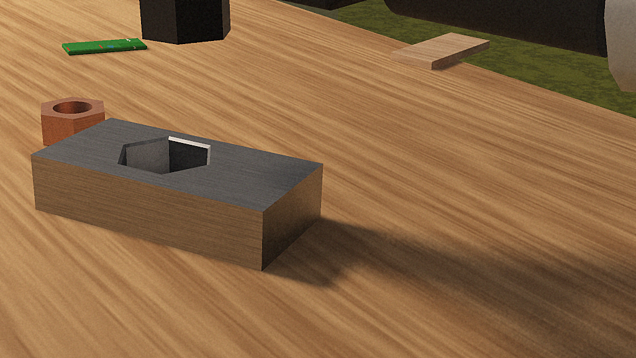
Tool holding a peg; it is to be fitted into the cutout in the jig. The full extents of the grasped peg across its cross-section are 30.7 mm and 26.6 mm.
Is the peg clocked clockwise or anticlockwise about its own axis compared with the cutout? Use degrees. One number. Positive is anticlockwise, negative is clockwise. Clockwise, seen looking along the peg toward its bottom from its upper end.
-9
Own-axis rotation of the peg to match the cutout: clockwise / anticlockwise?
Anticlockwise
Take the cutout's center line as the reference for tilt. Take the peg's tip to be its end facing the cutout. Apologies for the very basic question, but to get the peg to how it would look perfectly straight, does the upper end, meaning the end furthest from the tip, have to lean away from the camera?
No
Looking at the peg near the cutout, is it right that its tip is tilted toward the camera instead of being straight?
Yes
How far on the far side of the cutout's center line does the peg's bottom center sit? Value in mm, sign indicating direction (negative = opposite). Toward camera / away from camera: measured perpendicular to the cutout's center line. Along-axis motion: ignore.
0
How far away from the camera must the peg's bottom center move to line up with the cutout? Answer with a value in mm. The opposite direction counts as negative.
0
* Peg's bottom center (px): (187, 34)
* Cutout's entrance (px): (165, 154)
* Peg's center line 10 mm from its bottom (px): (185, 4)
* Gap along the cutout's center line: 43 mm
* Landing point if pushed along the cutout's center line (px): (189, 153)
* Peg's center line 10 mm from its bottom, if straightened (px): (187, 4)
